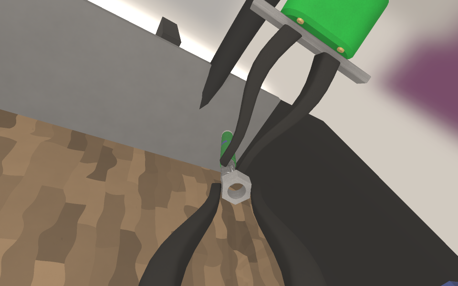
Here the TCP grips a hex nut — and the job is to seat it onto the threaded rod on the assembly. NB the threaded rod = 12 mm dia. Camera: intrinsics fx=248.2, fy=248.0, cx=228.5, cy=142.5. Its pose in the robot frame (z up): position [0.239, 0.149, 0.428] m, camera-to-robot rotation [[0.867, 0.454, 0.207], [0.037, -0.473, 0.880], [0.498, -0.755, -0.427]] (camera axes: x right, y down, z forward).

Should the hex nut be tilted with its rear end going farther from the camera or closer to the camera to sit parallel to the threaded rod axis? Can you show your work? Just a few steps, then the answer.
If it were straight, the hex nut would be seen about 24° from end-on
It's seen about 33° from end-on
Its rear end leans 33 - 24 = 9° farther from the camera, so its leading end points closer to the camera
Answer: closer
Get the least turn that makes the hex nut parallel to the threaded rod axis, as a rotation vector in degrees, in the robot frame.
[-4, -2, -8]
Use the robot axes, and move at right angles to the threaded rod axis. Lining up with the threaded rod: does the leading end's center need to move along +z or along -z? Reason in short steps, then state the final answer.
Move right ≈ -4.5 mm, along [0.84, 0.06, 0.54]
Move farther from the camera ≈ -0.2 mm, along [0.54, -0.22, -0.81]
z: -4.5 × 0.54 + -0.2 × -0.81 = -2.3 mm
Answer: -z
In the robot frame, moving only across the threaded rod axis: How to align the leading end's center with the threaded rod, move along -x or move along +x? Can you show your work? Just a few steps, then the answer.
Move right ≈ -4.5 mm, along [0.84, 0.06, 0.54]
Move farther from the camera ≈ -0.2 mm, along [0.54, -0.22, -0.81]
x: -4.5 × 0.84 + -0.2 × 0.54 = -3.9 mm
Answer: -x
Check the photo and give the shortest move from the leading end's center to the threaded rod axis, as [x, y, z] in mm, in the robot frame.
[-3.9, -0.2, -2.3]
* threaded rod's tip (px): [228, 179]
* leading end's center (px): [234, 183]
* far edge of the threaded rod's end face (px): [228, 186]
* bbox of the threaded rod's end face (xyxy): [220, 172, 236, 186]
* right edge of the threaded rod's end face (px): [236, 179]
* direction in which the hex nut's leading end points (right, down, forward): [-0.10, -0.38, 0.92]
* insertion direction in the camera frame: [-0.01, -0.26, 0.97]
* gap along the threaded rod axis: 6.7 mm
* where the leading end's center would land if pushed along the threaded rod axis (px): [234, 179]
